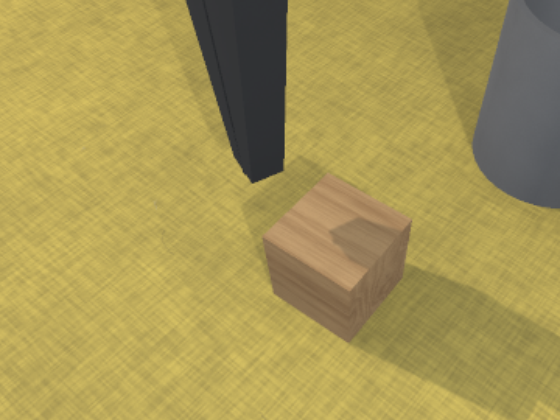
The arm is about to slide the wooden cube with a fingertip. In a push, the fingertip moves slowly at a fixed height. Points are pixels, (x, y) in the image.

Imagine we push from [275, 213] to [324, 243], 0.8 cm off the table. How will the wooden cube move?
It slides, and turns clockwise by about 25° (seen from above).
